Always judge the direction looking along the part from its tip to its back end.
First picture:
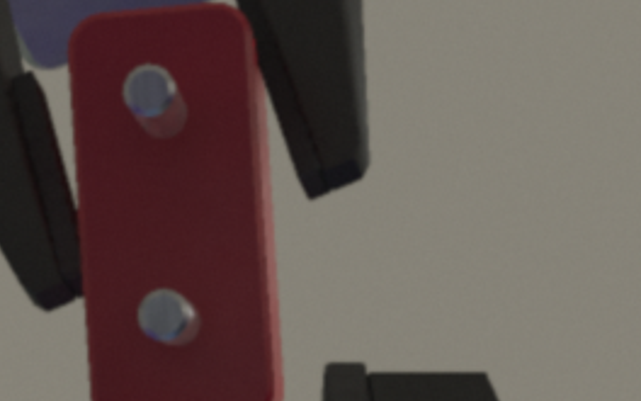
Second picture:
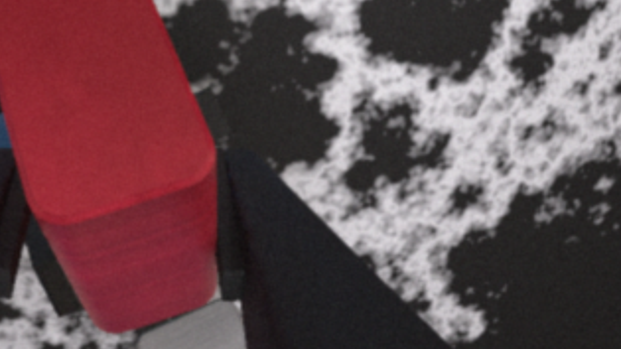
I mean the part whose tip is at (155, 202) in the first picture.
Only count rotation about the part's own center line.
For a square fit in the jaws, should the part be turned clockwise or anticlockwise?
Anticlockwise
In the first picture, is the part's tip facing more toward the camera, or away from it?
Toward
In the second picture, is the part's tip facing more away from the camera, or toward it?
Away
